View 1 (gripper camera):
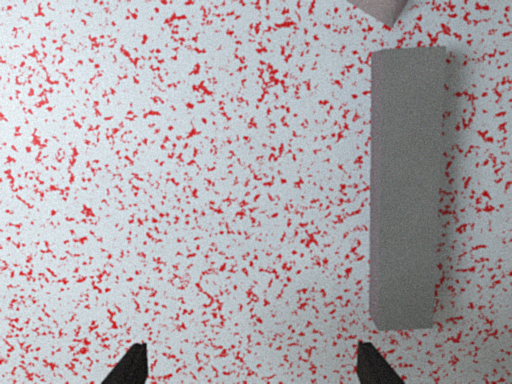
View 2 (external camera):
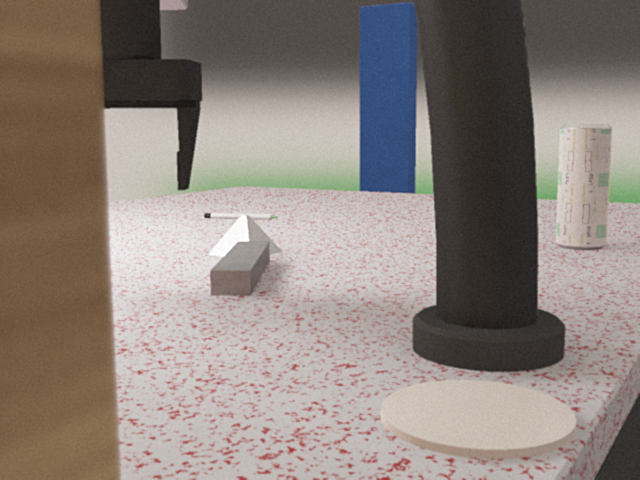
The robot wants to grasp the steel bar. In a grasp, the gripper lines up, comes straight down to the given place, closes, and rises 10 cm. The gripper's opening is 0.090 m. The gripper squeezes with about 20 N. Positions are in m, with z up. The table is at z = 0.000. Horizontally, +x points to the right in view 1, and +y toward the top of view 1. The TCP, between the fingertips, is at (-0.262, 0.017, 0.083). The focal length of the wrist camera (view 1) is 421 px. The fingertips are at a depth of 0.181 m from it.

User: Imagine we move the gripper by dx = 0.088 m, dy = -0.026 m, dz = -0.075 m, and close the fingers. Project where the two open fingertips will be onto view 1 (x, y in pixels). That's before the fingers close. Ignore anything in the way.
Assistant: (322, 320) and (467, 319)

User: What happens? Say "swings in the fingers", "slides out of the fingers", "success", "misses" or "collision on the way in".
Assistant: swings in the fingers

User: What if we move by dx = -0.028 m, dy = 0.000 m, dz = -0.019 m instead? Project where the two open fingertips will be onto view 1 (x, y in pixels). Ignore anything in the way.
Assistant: (99, 334) and (289, 333)

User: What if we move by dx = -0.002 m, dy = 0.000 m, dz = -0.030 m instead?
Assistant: (158, 321) and (338, 320)
